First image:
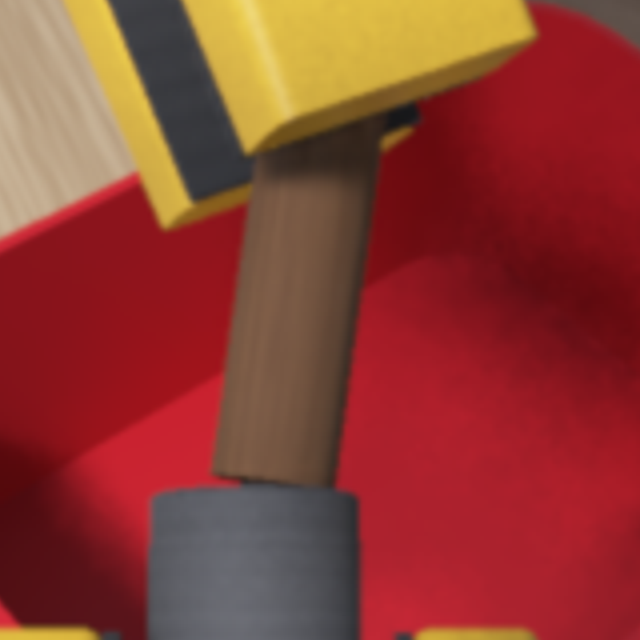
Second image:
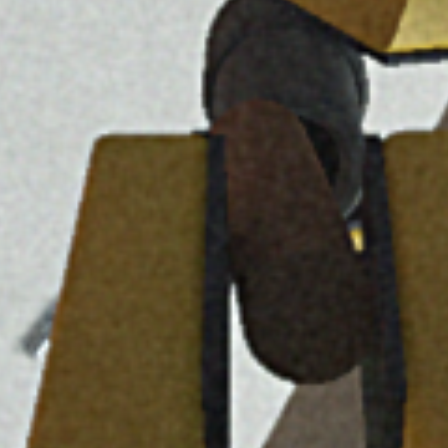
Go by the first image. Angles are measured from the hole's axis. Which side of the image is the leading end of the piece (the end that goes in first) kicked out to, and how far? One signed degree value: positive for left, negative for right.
8°
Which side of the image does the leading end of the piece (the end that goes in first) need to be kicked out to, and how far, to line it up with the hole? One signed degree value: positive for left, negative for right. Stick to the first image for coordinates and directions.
-8°
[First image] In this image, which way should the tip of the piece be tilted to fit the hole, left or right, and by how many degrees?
Right, 8 degrees
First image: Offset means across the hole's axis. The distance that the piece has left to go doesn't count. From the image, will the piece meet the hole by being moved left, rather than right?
Yes
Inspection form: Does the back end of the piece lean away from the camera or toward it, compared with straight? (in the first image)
The back end leans 2° toward the camera.
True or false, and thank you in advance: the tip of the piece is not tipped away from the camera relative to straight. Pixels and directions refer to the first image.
False
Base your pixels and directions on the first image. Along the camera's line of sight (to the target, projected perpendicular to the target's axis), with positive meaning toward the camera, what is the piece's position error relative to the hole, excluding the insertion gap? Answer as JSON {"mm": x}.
{"mm": -3.5}
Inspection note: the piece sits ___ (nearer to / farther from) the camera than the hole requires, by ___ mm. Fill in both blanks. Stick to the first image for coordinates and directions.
Farther from, 3.5 mm
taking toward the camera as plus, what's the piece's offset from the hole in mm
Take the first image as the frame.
-3.5 mm
